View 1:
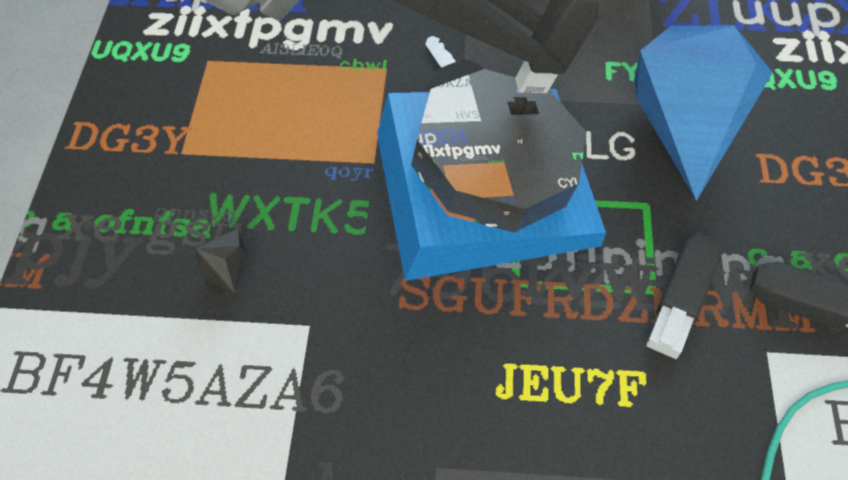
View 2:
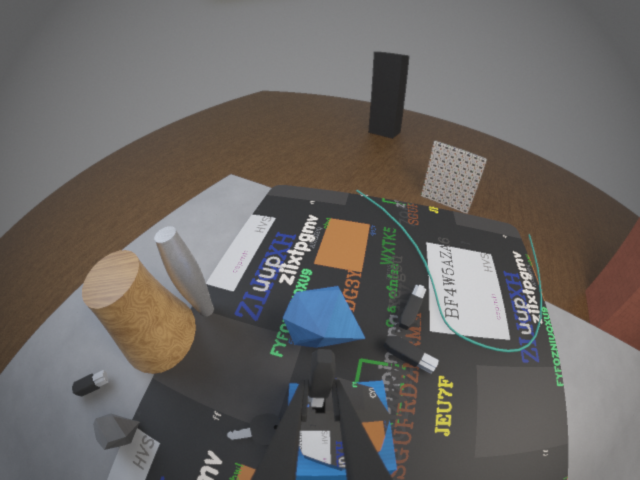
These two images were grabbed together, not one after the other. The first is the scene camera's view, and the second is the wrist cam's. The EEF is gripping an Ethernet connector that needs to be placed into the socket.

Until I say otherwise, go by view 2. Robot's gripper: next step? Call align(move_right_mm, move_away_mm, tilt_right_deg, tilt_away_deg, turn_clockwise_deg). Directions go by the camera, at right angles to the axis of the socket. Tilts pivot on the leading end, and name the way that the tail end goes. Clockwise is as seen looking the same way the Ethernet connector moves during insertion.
align(2.2, -0.9, -5, -3, 0)

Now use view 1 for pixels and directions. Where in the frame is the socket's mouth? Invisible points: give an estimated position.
(523, 107)

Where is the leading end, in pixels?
(530, 86)

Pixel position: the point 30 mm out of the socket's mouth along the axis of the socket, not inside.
(544, 52)

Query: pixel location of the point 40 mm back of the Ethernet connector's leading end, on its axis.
(571, 14)

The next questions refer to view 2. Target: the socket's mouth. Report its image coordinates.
(320, 405)

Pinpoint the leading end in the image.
(316, 399)

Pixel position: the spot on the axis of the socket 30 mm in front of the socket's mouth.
(320, 387)

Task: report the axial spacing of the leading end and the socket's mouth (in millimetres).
10.0 mm

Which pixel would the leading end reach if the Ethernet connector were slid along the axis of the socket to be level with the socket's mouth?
(317, 404)

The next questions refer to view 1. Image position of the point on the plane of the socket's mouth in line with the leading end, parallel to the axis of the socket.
(524, 103)

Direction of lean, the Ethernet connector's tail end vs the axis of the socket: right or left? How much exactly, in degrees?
right, 5.7 deg

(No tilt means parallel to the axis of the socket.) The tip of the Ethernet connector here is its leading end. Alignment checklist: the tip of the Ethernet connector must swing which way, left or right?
right
